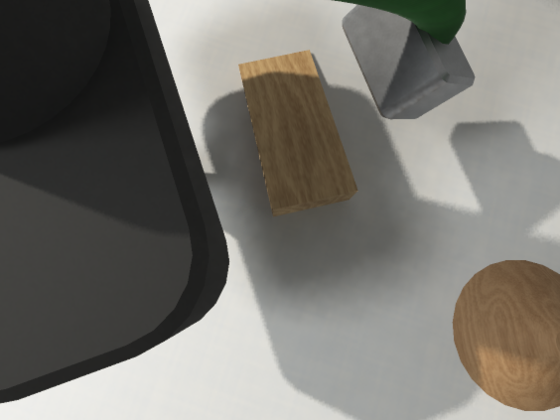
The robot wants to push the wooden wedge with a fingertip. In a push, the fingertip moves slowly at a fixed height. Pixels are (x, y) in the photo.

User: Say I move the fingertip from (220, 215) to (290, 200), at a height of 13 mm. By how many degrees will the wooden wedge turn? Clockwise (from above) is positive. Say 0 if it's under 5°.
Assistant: -15
